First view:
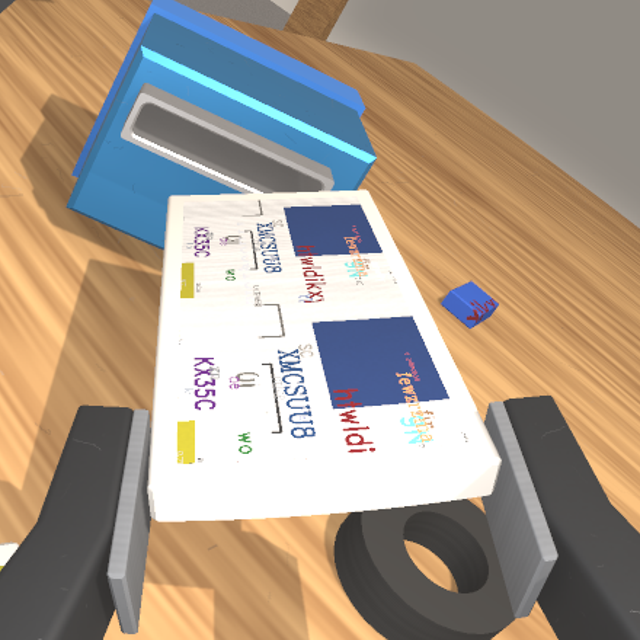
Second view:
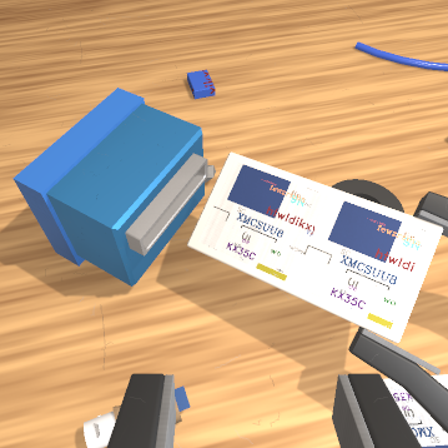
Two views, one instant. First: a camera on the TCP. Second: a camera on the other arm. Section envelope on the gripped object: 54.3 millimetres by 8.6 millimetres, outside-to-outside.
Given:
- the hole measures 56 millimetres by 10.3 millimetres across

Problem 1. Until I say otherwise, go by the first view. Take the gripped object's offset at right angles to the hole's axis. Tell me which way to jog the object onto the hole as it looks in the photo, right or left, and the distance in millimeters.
Left, 10 millimeters

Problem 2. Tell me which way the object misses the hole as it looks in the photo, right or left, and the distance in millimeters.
Right, 10 millimeters

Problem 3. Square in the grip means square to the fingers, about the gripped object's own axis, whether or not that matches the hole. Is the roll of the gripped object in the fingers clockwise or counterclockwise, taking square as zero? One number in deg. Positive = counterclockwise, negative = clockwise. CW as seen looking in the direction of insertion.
0

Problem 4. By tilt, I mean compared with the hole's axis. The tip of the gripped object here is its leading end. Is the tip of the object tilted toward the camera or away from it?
away

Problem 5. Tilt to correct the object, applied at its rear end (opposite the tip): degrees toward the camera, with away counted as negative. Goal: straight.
-3°

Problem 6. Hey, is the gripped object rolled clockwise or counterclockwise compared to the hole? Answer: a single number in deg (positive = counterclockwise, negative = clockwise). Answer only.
27

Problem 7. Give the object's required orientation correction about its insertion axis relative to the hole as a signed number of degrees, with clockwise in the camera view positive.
27°

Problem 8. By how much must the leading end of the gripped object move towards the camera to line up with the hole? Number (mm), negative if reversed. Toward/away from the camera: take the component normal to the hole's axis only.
9

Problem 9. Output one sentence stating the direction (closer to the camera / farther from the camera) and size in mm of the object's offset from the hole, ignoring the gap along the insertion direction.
The object is 9 mm farther from the camera.

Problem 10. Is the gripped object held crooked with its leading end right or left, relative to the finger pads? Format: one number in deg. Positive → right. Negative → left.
-4
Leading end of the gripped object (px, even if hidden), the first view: x=269, y=206
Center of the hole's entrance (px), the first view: x=228, y=160
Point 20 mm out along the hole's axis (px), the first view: x=228, y=192
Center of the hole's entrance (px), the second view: x=177, y=205
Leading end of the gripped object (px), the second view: x=210, y=199
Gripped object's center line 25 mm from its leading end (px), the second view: x=252, y=216
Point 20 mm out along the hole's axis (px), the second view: x=210, y=221
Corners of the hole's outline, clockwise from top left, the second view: x=205, y=163, x=205, y=176, x=146, y=251, x=143, y=239
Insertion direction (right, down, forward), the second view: [-0.86, -0.40, 0.32]
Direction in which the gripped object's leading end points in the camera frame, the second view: [-0.86, -0.35, 0.36]
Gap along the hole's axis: 12 mm
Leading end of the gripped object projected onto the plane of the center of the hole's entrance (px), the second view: x=191, y=190
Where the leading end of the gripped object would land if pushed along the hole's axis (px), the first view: x=267, y=187
